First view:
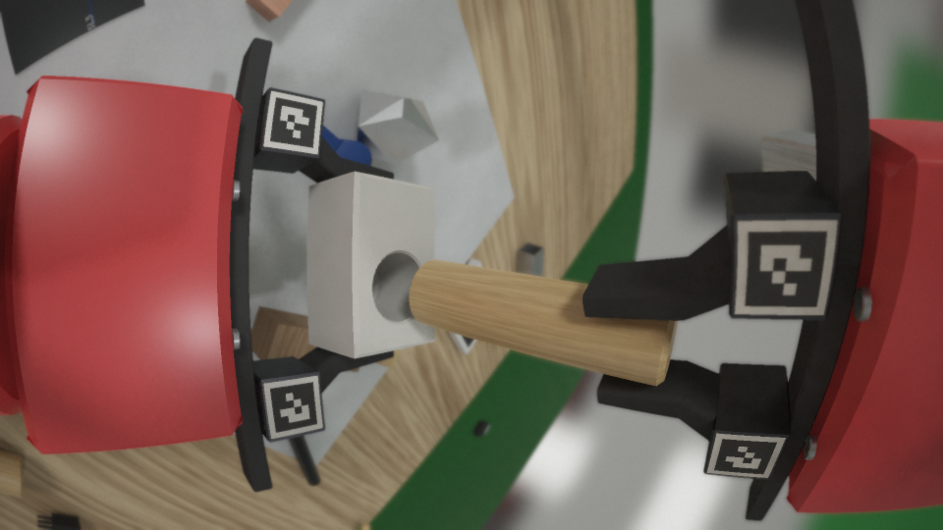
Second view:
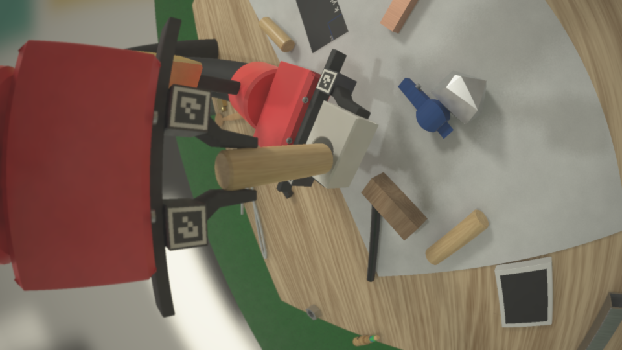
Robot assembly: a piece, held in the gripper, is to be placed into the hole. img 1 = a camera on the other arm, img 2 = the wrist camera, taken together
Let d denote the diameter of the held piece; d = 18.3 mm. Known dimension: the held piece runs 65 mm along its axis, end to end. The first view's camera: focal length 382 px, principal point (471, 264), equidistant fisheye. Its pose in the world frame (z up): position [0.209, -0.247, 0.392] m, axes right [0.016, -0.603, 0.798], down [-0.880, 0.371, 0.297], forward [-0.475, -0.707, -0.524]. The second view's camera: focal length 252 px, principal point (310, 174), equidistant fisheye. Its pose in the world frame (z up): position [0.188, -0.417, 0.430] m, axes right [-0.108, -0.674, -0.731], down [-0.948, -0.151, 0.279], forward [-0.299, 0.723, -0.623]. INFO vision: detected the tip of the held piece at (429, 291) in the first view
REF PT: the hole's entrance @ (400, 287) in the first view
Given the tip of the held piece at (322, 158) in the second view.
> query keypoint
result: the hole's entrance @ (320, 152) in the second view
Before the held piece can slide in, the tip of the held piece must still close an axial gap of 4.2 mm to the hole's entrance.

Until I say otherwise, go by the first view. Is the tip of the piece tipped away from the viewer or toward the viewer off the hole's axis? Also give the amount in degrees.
2° toward

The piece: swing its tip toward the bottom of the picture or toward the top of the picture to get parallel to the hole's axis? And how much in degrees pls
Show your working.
Tip at (429, 291)
50 mm back along its center line: (607, 330)
If it were straight, that would be at (608, 300)
The difference has a component of 30.6 px toward the bottom of the picture
At about 4.73 px/mm, that's 30.6 / 4.73 = 6.5 mm
Its back end leans asin(6.5 / 50) = 7° that way, so its tip points toward the top of the picture
So: 7° down

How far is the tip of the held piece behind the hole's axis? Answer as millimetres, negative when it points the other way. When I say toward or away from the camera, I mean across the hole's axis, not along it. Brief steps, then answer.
The first view: tip at (429, 291), hole at (400, 287)
The second view: tip at (322, 158), hole at (320, 152)
Let g be the gap along the axis, d the offset away from the first view's camera, and s the offset downward in the first view
s ≈ 0.6 mm
In the first view it looks 7.9 mm out along the axis: 0.68 g + 0.73 d = 7.9
In the second view it looks -1.5 mm out along the axis: 0.66 g - 0.67 d + 0.35 s = -1.5
Solving: g = 4.3 mm, d = 6.8 mm
So: 6.8
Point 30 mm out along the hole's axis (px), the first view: (493, 292)
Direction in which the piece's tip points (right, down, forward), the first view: [-0.81, -0.13, 0.57]
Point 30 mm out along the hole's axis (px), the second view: (284, 148)
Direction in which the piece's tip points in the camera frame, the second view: [0.71, -0.13, 0.69]
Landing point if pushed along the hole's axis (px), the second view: (327, 159)
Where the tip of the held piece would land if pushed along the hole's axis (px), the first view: (418, 290)
